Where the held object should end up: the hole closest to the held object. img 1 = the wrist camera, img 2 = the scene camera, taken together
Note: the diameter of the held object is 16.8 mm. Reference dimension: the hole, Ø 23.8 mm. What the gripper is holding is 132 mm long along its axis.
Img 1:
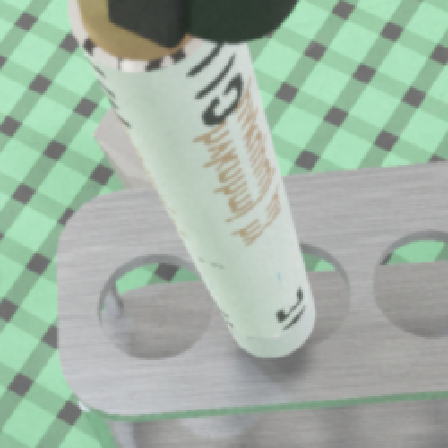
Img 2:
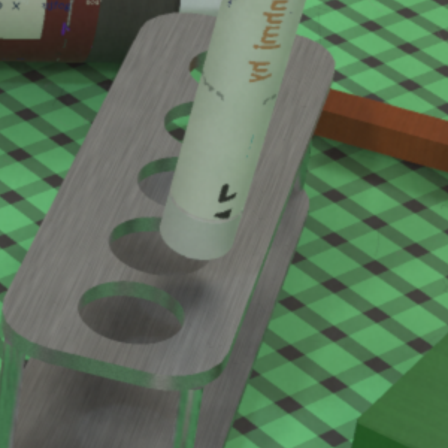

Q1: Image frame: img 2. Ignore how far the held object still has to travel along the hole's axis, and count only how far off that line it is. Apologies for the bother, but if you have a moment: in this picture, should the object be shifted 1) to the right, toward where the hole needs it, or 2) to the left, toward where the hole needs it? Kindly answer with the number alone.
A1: 2
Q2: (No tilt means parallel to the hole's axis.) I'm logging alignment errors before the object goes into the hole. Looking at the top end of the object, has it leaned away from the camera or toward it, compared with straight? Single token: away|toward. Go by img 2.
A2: toward
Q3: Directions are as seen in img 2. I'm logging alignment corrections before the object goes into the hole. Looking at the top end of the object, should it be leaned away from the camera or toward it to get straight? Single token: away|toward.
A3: away
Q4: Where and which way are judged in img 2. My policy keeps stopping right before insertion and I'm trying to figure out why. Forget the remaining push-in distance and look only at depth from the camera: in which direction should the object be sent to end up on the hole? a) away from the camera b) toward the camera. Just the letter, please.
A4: a
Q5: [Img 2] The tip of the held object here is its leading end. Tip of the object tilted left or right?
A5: Left
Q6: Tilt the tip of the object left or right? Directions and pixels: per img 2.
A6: Right
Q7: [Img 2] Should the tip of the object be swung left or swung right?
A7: It should be swung right.
